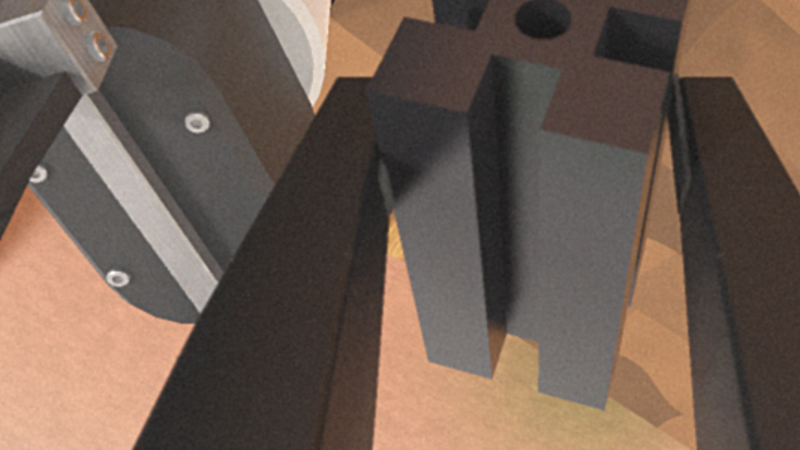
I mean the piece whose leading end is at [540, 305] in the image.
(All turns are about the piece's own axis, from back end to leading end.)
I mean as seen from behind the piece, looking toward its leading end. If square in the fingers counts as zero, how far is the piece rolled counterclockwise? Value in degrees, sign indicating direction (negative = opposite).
-16
